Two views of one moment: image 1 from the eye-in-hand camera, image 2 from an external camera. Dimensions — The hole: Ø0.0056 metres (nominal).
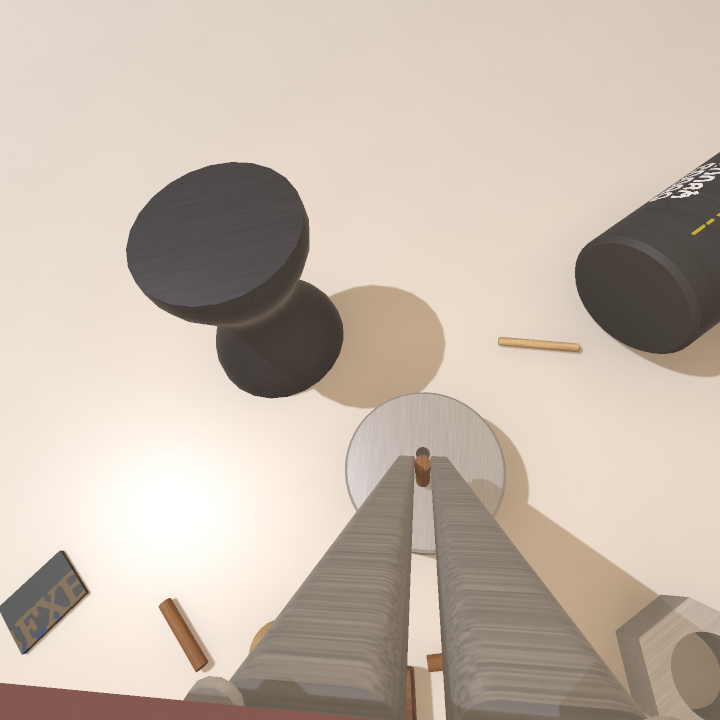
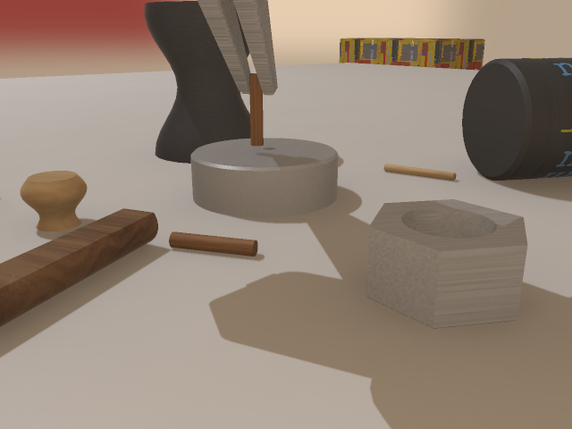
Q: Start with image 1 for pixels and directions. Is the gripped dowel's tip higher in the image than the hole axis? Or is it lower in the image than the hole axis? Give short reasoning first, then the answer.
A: Bottom at [422, 480], hole at [423, 453]
Gap along the axis ≈ 3.7 mm
Pushed straight in, it lands at [422, 481]
Its miss has a component of 27.9 px down in the image
Scale that way ≈ 2.54 px/mm
Offset = 27.9 / 2.54 = 11.0 mm
Answer: lower
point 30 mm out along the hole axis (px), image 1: [422, 433]
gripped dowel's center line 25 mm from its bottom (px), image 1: [422, 466]
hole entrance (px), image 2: [269, 148]
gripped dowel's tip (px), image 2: [257, 144]
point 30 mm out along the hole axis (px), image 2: [268, 79]
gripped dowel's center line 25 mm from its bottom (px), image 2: [256, 84]
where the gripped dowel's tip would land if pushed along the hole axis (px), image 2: [257, 153]
